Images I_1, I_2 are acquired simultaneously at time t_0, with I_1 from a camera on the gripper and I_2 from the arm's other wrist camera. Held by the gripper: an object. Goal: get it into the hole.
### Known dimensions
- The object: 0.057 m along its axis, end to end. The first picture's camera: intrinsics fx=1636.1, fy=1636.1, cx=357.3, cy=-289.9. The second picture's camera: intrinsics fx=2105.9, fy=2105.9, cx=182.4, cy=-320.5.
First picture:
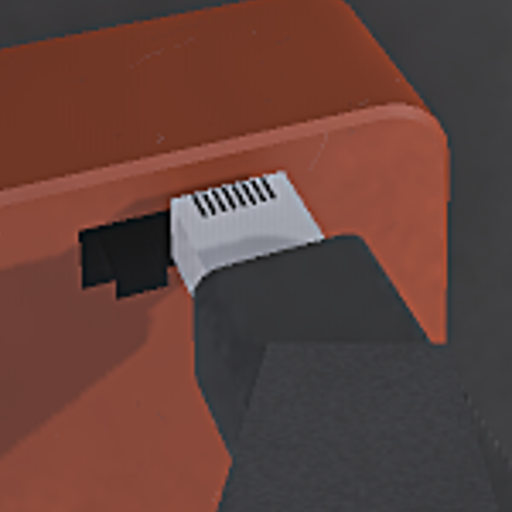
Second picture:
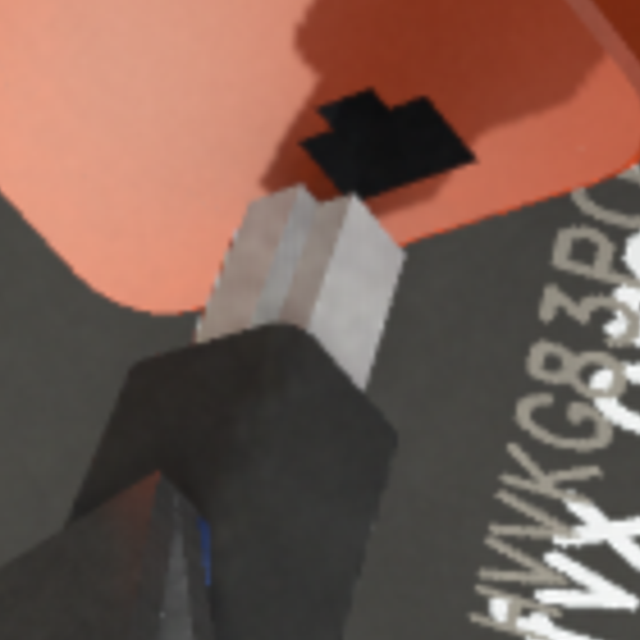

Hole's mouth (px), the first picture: (140, 245)
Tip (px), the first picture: (227, 212)
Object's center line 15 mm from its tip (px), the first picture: (280, 308)
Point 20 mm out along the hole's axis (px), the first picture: (197, 382)
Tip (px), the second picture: (319, 240)
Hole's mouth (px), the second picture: (387, 151)
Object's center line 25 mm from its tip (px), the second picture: (220, 523)
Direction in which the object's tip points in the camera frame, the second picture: [0.31, -0.53, 0.79]
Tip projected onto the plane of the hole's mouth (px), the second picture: (327, 213)
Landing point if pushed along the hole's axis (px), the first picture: (219, 196)
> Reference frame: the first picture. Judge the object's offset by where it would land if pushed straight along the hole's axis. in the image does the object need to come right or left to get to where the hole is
left
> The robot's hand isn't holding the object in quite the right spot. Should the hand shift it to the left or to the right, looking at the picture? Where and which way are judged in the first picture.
It should shift it to the left.
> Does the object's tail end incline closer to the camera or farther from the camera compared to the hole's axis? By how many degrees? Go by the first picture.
Farther, 0.6 degrees
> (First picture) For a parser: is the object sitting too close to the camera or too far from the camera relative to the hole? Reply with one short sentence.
It is too close to the camera.
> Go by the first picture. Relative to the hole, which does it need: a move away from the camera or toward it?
away
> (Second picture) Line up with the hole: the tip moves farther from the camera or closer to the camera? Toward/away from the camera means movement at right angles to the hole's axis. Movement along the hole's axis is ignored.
Closer
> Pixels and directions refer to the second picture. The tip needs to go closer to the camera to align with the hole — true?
Yes
